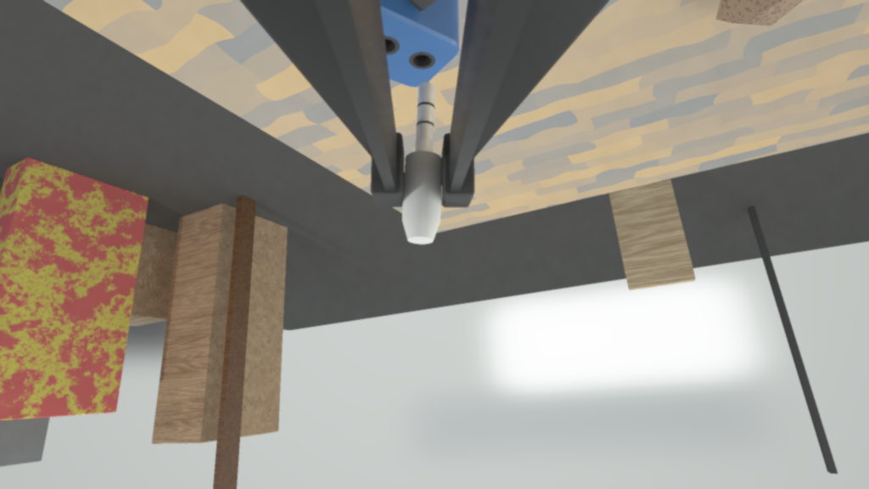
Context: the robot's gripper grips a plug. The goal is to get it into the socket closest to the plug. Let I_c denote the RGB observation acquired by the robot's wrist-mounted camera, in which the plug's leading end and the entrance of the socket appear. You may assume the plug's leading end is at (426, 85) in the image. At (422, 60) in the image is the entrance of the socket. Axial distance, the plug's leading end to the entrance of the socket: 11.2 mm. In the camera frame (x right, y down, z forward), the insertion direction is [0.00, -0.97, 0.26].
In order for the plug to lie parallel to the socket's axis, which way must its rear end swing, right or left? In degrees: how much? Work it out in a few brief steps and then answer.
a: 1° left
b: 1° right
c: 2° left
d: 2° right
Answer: Tip at (426, 85)
50 mm back along its center line: (421, 213)
If it were straight, that would be at (426, 214)
The difference has a component of 5.0 px left
At about 2.95 px/mm, that's 5.0 / 2.95 = 1.7 mm
Its rear end leans asin(1.7 / 50) = 2° that way, so its tip points right
Answer: d
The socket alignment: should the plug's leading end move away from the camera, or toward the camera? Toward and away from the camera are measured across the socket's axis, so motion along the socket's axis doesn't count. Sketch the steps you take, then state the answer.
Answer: Tip at (426, 85), socket at (422, 60)
Gap along the axis ≈ 11.2 mm
Pushed straight in, it lands at (426, 59)
Its miss has a component of 1.7 px toward the camera
Scale that way ≈ 1.73 px/mm
Offset = 1.7 / 1.73 = 1.0 mm
Answer: Away
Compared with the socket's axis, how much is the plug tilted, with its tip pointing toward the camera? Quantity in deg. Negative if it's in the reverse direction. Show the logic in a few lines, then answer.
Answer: Tip at (426, 85)
50 mm back along its center line: (421, 213)
If it were straight, that would be at (426, 214)
The difference has a component of 1.0 px toward the camera
At about 0.94 px/mm, that's 1.0 / 0.94 = 1.1 mm
Its rear end leans asin(1.1 / 50) = 1° that way, so its tip points away from the camera
Answer: -1
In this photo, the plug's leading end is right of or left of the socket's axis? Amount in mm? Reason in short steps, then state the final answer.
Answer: Tip at (426, 85), socket at (422, 60)
Gap along the axis ≈ 11.2 mm
Pushed straight in, it lands at (426, 59)
Its miss has a component of 4.8 px right
Scale that way ≈ 2.66 px/mm
Offset = 4.8 / 2.66 = 1.8 mm
Answer: 1.8 mm right
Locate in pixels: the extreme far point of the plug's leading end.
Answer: (426, 89)
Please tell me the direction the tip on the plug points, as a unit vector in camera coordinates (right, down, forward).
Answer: [0.03, -0.96, 0.28]
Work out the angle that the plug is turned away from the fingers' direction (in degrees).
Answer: 84
